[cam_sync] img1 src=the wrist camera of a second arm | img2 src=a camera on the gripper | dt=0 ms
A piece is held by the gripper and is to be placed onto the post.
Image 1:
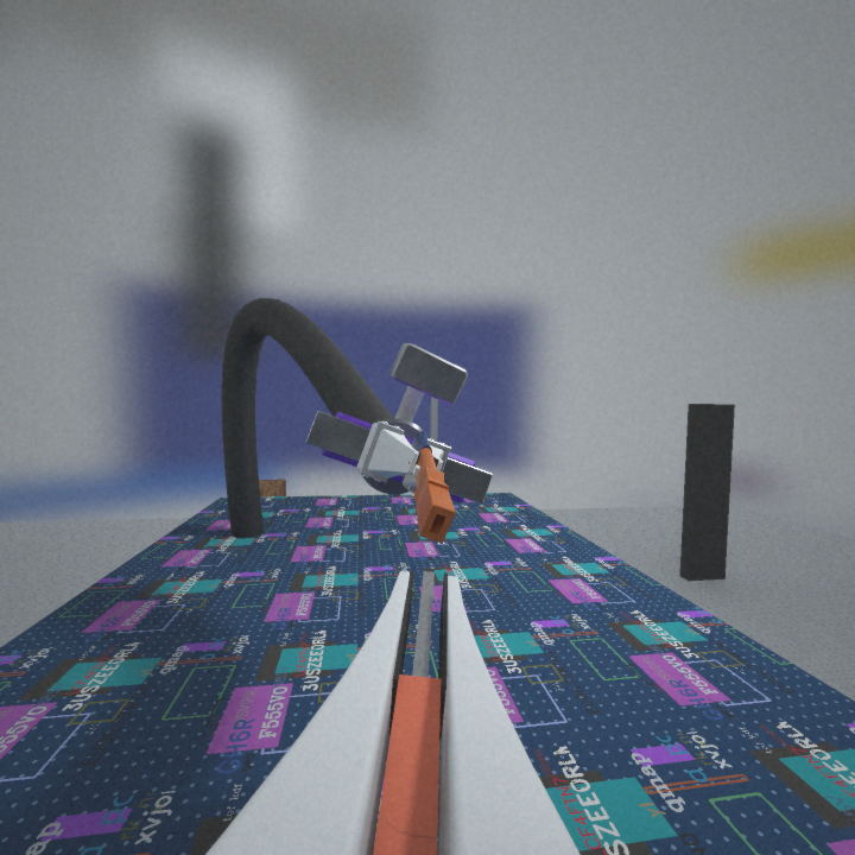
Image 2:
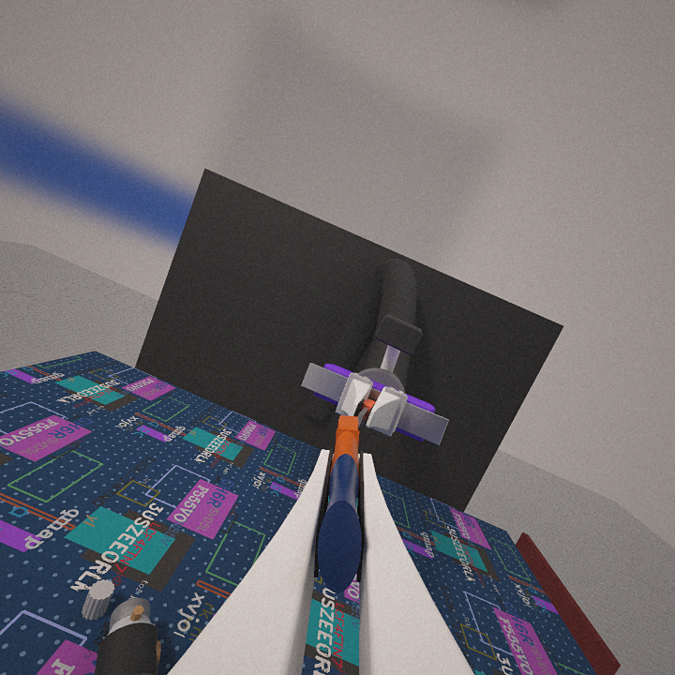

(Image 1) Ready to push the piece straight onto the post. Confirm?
No. Swing the piece's tail end 7.5° right, pivoting on its leading end. Roll it 17.5° clockwise, as seen from its tail end. Move the piece 1.5 mm left. Then push it straight on.
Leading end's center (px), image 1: [437, 524]
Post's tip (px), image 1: [428, 582]
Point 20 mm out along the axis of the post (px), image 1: [431, 545]
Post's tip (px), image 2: [359, 419]
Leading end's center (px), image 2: [348, 429]
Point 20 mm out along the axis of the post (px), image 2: [354, 425]
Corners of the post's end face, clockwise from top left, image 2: [358, 413], [363, 415], [359, 425], [354, 423]
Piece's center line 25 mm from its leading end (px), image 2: [347, 442]
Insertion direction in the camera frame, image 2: [0.17, 0.10, 0.98]
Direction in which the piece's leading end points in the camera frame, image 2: [0.05, 0.06, 1.00]
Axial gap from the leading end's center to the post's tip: 35.4 mm
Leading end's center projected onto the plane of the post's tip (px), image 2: [356, 418]
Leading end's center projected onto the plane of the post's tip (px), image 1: [433, 584]
